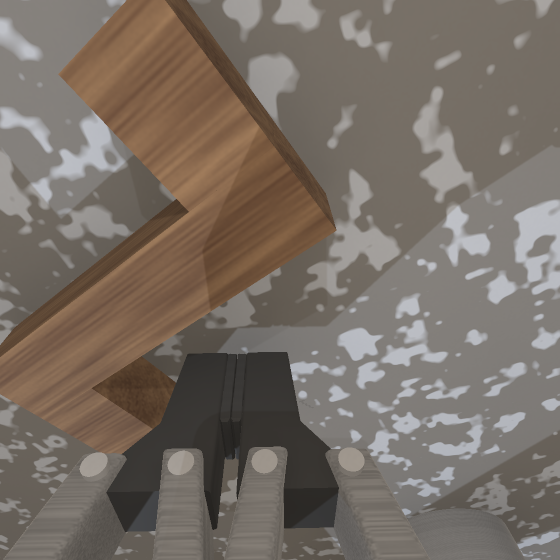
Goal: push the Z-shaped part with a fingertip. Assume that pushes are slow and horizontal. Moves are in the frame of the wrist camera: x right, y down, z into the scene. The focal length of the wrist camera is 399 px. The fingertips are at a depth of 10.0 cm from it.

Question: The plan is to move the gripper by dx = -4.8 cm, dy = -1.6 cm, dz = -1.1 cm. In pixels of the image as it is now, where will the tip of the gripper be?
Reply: (17, 313)

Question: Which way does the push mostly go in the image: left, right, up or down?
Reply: left

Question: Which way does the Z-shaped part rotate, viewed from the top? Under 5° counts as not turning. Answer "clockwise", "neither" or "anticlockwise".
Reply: clockwise

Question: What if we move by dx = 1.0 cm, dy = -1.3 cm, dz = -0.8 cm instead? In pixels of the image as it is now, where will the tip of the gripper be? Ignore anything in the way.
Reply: (280, 326)

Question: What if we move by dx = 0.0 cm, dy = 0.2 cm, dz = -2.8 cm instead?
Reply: (223, 419)

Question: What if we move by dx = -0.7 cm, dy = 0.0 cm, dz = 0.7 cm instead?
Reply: (215, 367)

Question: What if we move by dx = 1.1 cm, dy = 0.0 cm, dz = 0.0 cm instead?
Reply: (283, 373)

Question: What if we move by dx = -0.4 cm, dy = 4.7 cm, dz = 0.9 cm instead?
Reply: (227, 536)
